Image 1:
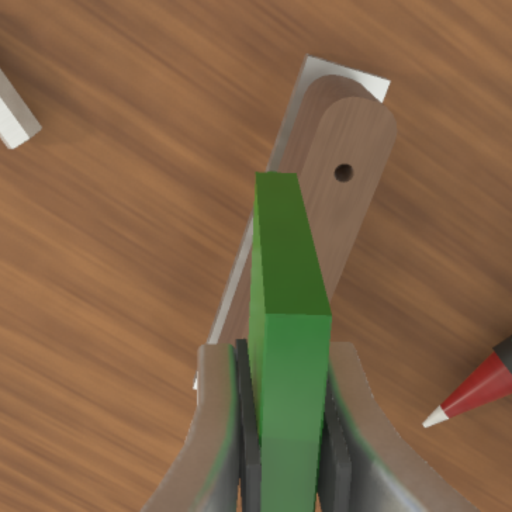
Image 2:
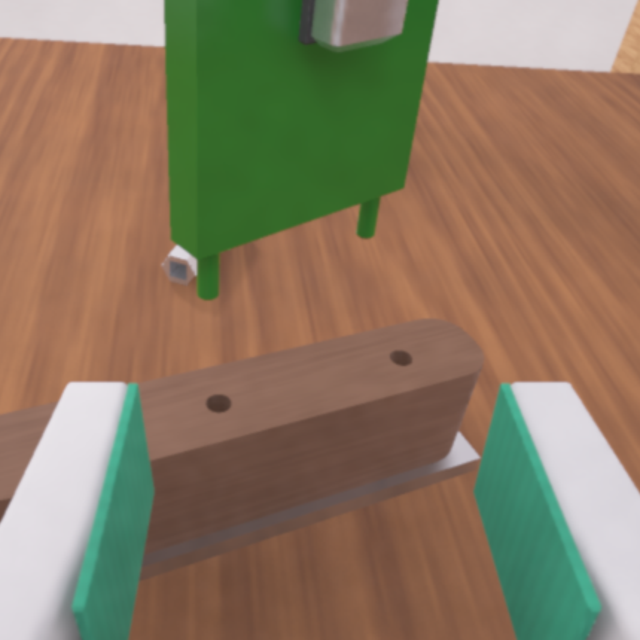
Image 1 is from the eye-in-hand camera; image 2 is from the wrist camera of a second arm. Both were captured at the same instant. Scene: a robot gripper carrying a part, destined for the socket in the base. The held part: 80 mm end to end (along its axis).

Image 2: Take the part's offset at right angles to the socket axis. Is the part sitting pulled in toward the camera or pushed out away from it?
Pushed out away from the camera, 15 mm.

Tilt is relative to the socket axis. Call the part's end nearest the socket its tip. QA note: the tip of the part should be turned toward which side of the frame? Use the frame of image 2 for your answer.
Left

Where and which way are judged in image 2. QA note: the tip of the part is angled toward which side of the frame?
Right

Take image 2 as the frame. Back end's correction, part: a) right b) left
a

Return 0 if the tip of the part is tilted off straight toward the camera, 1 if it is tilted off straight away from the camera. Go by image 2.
0

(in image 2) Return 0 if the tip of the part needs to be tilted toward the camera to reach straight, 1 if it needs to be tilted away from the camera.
1

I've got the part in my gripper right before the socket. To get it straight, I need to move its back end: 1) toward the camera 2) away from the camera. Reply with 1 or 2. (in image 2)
1

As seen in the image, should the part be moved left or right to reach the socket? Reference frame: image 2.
Right

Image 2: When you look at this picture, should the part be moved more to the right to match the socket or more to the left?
right

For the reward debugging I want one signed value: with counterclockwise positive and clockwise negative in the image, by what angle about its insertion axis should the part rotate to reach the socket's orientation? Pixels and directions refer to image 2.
-16°

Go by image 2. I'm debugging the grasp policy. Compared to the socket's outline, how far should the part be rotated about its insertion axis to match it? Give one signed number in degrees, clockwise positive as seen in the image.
16°
